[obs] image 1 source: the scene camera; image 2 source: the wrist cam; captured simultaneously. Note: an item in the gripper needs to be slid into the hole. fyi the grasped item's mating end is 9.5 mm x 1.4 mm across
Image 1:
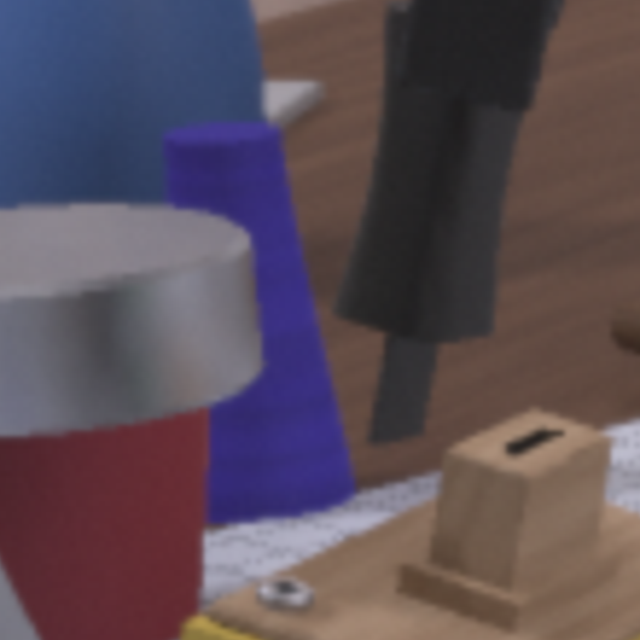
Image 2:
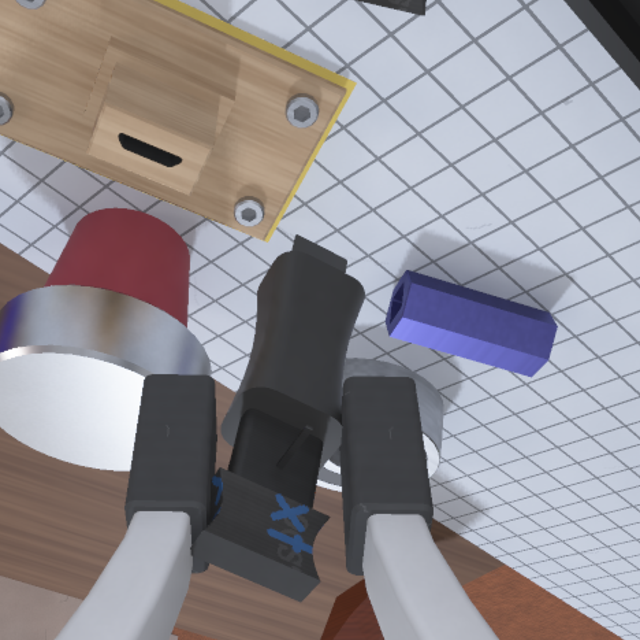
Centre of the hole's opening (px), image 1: [531, 441]
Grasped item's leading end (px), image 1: [392, 439]
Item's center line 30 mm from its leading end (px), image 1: [446, 141]
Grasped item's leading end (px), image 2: [320, 249]
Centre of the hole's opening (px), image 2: [149, 151]
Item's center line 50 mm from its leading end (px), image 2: [272, 474]
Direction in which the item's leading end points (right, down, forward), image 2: [0.17, -0.71, 0.68]
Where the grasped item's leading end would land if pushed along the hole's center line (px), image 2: [320, 220]
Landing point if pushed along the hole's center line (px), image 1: [381, 514]

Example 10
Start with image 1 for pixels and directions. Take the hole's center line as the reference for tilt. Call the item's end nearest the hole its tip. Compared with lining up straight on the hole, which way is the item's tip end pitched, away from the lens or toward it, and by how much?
Toward the lens, 7°

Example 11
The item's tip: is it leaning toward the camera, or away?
toward

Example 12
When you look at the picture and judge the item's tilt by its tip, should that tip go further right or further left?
The tip should go further right.

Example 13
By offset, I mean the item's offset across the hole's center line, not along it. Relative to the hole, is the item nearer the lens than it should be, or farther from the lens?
Nearer

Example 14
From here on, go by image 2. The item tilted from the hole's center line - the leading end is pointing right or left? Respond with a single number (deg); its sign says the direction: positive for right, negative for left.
7

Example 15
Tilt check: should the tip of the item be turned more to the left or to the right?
left
